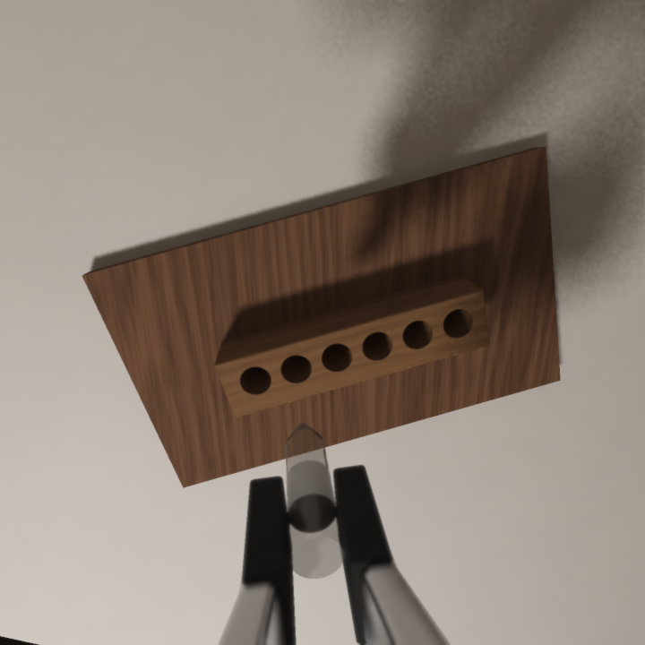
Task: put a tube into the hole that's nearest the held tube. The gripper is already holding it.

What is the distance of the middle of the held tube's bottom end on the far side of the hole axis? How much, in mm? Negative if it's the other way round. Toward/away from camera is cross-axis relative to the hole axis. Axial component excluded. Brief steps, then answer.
Leading end at (302, 426), hole at (296, 369)
Gap along the axis ≈ 36.7 mm
Pushed straight in, it lands at (297, 376)
Its miss has a component of 7.6 px away from the camera
Scale that way ≈ 2.16 px/mm
Offset = 7.6 / 2.16 = 3.5 mm
Answer: +3.5
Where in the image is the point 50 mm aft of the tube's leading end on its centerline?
(316, 551)
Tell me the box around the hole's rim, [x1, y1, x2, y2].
[280, 355, 311, 383]
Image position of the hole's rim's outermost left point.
(280, 371)
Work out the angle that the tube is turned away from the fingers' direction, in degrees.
0°
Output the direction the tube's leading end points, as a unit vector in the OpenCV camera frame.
[-0.10, -0.33, 0.94]
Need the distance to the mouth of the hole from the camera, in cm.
17.6 cm
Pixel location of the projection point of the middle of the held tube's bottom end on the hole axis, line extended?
(301, 417)
